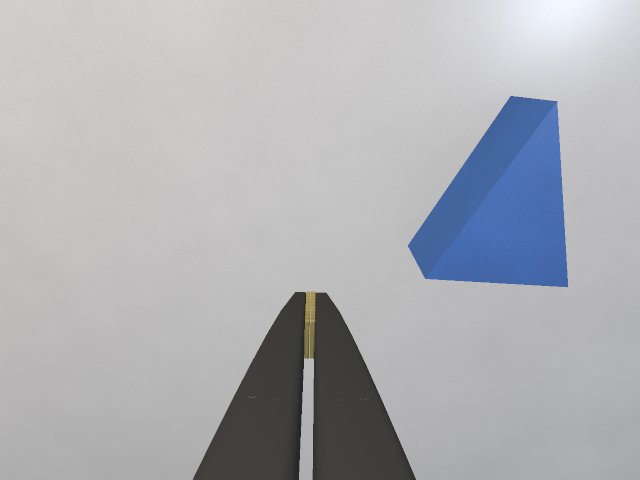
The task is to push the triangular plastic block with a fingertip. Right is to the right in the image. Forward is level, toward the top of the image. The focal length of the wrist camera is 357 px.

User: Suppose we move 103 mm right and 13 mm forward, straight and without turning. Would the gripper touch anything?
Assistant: Yes.

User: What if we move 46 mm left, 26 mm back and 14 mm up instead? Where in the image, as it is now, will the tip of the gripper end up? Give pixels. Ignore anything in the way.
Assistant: (195, 384)

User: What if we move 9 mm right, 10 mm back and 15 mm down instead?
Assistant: (332, 307)

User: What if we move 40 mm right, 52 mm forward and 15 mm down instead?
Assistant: (414, 171)
